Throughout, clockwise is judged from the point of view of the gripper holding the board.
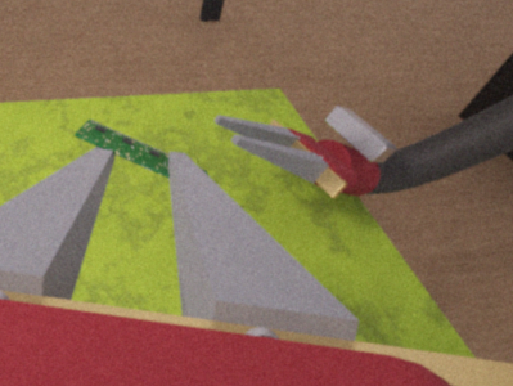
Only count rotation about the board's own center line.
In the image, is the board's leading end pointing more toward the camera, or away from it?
Away
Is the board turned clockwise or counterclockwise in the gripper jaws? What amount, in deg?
18 degrees clockwise
